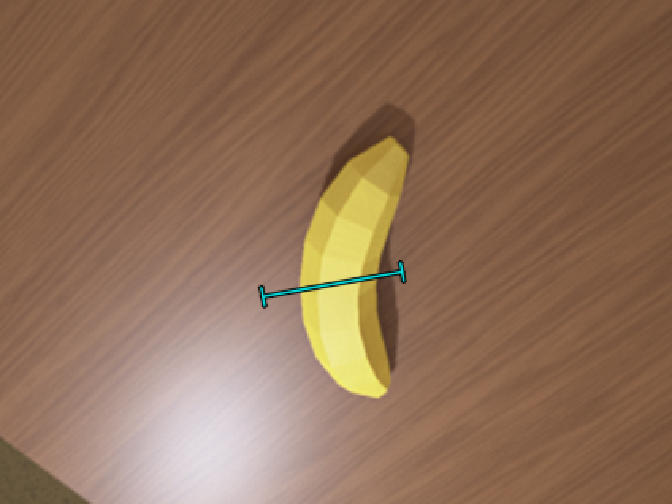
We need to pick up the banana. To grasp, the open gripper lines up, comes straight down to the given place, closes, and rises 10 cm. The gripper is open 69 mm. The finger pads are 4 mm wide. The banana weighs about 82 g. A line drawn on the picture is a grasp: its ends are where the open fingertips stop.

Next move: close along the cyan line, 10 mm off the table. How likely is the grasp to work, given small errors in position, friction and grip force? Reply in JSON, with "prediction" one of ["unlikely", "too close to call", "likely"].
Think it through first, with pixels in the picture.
Open fingertips: (262, 296) and (402, 271)
Way in: clear.
The fingers overlap it by 22 mm from their tips.
Width at the pads: 37 mm
Once gripped, the pads press on it about 15° from head-on.
Weight: about 82 g
Center of mass: (349, 281), 2 mm horizontally from the middle of where it's gripped
The pads can hold that.
Answer: {"prediction": "likely"}
